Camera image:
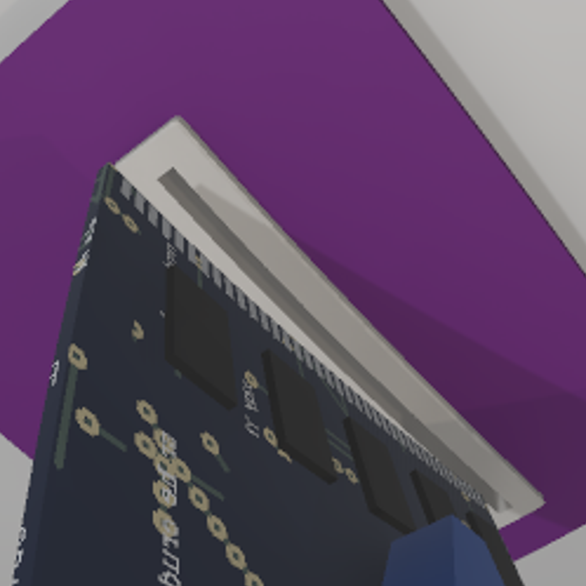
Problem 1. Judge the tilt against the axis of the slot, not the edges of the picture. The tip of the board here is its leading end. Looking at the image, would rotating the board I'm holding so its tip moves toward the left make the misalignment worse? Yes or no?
Yes
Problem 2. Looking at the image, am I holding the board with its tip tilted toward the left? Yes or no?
Yes
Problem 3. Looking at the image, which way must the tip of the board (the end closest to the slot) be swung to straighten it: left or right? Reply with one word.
right
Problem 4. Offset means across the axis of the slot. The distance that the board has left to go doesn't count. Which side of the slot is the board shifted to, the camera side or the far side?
The camera side, 5.6 mm.
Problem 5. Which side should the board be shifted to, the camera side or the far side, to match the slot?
The far side, 5.6 mm.
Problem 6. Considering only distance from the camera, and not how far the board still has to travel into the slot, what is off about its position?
It is too close to the camera
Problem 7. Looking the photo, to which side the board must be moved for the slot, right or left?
Right
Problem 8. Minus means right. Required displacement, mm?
-4.7 mm
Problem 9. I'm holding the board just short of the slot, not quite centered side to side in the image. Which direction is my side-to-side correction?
Rightward.
